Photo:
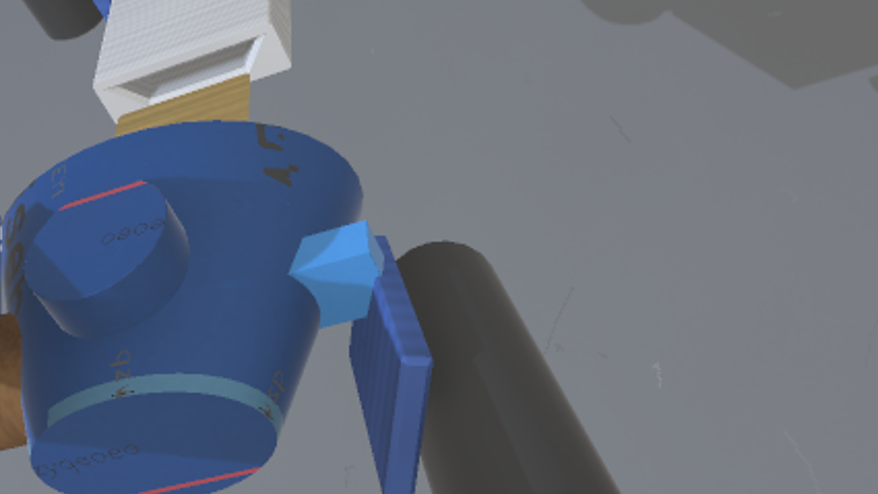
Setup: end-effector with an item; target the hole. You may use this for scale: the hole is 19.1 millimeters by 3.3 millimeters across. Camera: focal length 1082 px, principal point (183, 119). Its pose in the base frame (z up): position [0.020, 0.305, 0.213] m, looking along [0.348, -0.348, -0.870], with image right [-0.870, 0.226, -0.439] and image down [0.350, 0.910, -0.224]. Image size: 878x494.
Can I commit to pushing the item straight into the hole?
Yes. It's lined up and straight, so guide it straight in.
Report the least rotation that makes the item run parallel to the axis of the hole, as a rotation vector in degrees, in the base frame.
[0, 0, 0]
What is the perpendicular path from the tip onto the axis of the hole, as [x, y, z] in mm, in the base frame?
[0.0, 0.0, 0.0]
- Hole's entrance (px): (190, 76)
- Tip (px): (187, 102)
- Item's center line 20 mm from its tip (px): (175, 215)
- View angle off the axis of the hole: 36.0 degrees
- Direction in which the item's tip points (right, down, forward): [0.07, -0.62, 0.78]
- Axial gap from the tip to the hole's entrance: 0.005 m
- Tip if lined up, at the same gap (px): (188, 102)
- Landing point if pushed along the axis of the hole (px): (190, 76)
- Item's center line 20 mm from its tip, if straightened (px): (175, 215)
